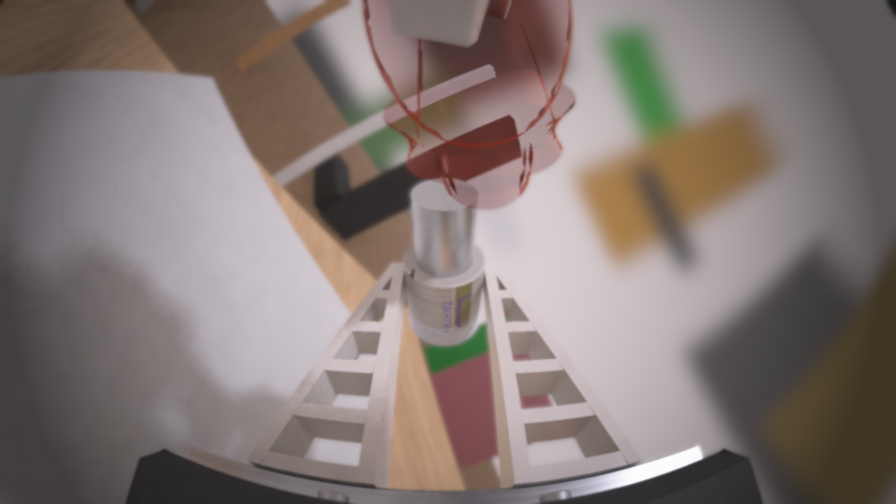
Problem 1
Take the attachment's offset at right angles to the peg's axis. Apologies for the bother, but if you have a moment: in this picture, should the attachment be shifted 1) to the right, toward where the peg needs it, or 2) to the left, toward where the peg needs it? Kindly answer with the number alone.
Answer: 2

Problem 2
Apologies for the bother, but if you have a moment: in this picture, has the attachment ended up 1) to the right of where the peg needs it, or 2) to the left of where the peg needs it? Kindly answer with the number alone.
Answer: 1

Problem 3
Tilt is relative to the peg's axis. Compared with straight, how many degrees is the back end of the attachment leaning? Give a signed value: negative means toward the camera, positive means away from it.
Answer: -34°

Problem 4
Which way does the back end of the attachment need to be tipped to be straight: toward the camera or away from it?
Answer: The back end needs to be tipped away from the camera.

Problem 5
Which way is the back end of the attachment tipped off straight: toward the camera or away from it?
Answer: The back end is tipped toward the camera.

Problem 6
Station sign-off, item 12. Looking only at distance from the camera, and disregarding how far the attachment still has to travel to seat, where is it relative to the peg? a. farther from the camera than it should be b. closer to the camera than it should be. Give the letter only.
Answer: b

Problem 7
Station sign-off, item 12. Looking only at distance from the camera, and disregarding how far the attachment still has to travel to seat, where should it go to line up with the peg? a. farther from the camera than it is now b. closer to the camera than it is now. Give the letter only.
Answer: a

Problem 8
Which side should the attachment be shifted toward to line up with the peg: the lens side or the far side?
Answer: the far side

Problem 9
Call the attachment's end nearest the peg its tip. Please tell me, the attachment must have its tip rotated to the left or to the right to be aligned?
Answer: To the left.

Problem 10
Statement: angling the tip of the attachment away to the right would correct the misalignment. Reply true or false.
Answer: false

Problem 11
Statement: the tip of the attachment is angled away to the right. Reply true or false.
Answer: true
